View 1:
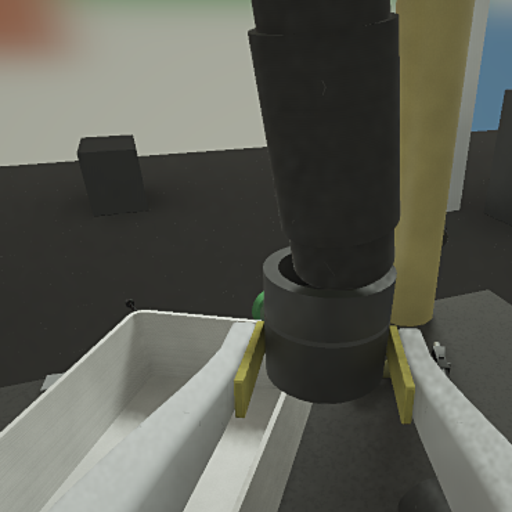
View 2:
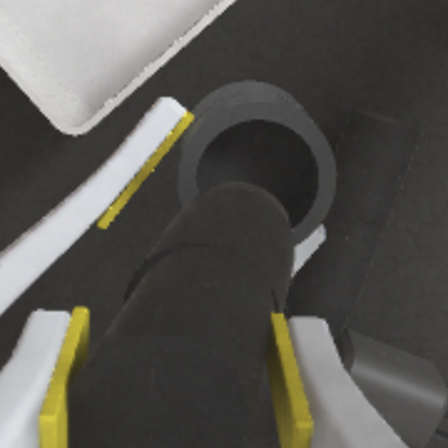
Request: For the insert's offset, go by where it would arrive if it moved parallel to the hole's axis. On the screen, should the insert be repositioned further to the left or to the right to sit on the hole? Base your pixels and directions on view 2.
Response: It should be repositioned further to the right.
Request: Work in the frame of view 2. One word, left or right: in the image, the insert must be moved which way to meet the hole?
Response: right
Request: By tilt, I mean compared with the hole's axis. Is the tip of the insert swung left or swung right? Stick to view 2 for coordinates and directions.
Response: It's swung right.
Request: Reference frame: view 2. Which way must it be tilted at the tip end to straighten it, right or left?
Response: left
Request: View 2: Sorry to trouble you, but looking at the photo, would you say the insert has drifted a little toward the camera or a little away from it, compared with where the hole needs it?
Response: away
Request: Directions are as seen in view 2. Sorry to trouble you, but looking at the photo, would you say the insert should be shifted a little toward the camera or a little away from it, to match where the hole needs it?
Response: toward
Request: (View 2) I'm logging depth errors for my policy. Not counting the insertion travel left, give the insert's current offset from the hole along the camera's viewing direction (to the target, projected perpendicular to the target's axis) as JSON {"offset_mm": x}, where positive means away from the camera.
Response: {"offset_mm": 9.0}
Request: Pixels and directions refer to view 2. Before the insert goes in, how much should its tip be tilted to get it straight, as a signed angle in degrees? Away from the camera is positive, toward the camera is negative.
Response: -3°
